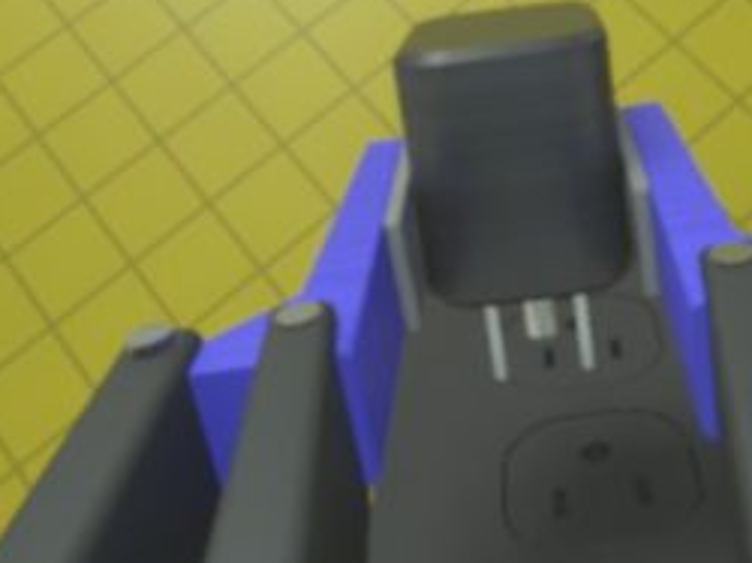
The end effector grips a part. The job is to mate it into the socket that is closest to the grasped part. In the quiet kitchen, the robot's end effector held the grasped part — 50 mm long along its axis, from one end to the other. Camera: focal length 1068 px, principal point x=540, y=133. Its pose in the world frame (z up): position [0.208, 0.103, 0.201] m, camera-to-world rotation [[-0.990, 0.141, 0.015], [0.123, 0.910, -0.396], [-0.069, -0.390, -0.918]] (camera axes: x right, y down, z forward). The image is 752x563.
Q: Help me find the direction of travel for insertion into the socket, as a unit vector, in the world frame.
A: [0.00, 0.72, -0.69]

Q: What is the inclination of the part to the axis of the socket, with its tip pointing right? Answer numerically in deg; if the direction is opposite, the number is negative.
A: -1.0

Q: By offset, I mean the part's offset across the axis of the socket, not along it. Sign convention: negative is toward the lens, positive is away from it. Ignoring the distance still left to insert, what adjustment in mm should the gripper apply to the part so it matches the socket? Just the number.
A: -2.0

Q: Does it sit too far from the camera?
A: Yes.

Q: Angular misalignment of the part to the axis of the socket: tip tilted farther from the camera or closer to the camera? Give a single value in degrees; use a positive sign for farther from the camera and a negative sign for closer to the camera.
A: -6.0

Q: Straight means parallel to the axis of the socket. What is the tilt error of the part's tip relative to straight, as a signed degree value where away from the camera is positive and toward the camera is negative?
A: -6.0°

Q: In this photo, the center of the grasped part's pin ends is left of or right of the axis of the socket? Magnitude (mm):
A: Left, 5.5 mm

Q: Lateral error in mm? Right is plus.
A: -5.5 mm

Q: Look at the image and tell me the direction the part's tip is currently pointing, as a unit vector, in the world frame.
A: [0.01, 0.79, -0.61]

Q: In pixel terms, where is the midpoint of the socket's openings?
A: x=598, y=474

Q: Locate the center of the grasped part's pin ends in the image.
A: x=544, y=350

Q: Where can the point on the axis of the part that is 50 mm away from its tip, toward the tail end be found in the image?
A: x=499, y=27

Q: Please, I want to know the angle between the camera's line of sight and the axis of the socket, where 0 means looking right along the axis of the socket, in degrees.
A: 51.8 deg

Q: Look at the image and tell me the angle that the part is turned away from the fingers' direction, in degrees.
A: 96.0 deg

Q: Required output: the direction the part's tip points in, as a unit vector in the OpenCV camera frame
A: [0.13, 0.96, 0.25]

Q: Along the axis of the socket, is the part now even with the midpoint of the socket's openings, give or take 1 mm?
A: No

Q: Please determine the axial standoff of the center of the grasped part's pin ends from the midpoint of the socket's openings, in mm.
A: 22.5 mm

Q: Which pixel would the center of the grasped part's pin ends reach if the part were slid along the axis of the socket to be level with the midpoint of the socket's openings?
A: x=563, y=471

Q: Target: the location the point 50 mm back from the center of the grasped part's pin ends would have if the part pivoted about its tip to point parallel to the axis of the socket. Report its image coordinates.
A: x=494, y=35
